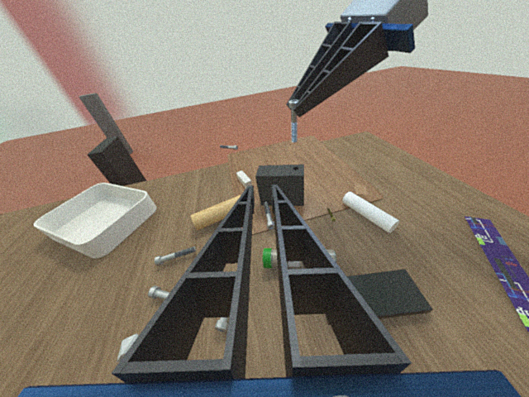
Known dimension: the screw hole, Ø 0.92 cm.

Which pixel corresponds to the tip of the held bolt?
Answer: (294, 141)
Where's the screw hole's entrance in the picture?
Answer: (296, 168)
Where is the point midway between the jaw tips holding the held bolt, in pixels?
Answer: (292, 111)
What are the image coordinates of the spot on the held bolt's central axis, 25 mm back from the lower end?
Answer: (294, 122)
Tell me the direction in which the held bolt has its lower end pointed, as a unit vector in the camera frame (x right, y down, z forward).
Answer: [0.11, 0.78, 0.62]
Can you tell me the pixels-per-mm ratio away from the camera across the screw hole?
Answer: 0.4
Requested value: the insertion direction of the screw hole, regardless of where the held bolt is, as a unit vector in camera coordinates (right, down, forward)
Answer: [0.12, 0.77, 0.62]
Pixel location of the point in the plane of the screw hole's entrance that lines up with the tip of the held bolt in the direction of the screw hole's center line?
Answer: (295, 168)
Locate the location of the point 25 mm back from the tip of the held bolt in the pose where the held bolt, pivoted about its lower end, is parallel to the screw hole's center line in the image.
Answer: (293, 123)
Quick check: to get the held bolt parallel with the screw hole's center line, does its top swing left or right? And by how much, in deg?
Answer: left, 1°
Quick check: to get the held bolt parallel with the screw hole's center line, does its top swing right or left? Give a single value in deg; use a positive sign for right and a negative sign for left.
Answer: -1
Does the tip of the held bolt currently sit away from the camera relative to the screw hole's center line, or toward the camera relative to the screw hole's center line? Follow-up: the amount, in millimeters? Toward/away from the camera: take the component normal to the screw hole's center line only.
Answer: Hard to tell from this view: probably between 9.0 mm toward and 3.0 mm away. I'd look again from closer, or from another side.
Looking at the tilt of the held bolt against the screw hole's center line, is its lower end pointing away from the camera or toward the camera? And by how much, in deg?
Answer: 0°
